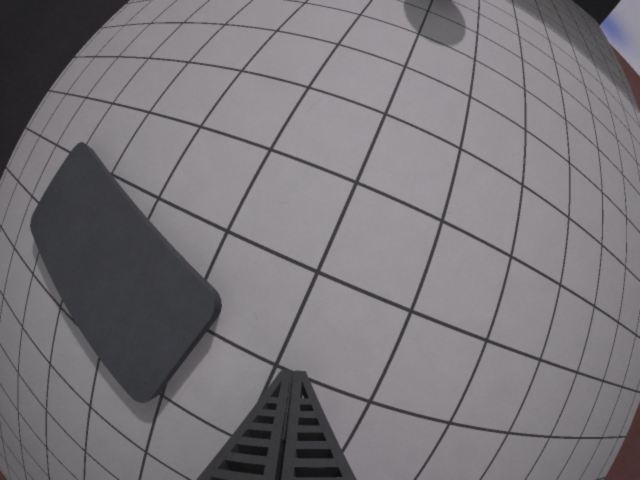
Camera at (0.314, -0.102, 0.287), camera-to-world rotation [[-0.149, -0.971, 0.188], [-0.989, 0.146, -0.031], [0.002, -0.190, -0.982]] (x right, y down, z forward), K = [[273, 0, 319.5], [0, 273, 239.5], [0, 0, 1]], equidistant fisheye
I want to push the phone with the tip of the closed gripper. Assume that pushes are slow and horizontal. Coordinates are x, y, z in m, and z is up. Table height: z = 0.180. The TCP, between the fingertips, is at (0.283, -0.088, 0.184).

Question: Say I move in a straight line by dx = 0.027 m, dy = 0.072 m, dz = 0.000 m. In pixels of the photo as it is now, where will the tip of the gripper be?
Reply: (128, 321)

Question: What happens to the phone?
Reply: It slides, and turns clockwise by about 10° (seen from above).
